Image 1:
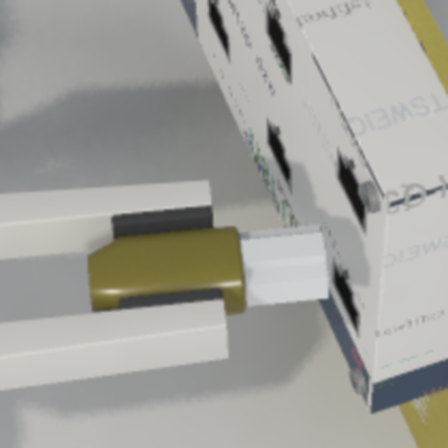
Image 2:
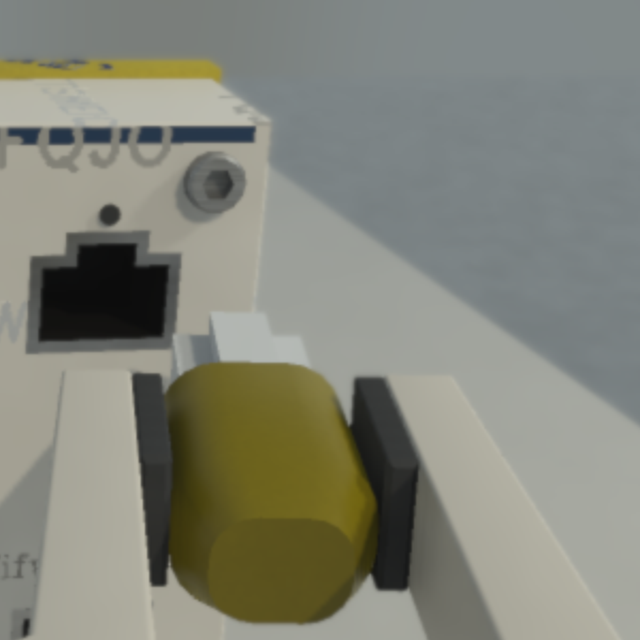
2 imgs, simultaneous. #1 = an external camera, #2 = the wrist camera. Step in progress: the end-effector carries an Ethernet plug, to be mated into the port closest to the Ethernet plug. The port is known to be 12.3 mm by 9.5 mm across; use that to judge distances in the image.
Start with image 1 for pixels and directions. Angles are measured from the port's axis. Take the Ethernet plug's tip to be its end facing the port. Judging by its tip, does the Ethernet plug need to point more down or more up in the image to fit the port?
up
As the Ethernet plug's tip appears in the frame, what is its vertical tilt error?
Tip tilted down
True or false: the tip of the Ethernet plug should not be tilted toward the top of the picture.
False
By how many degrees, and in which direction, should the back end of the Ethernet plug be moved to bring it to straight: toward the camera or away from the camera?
8°, toward the camera
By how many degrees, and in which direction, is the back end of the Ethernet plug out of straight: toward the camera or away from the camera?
8°, away from the camera
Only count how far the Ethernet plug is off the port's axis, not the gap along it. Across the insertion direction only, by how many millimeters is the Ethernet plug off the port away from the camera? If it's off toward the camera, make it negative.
-2.4 mm
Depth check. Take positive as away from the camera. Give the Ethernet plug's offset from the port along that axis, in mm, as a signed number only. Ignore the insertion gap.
-2.4
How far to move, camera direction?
2.4 mm away from the camera.
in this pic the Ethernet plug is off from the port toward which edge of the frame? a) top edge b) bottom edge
b
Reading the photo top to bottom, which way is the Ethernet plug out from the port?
Toward the bottom
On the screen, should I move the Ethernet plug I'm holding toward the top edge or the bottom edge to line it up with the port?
top
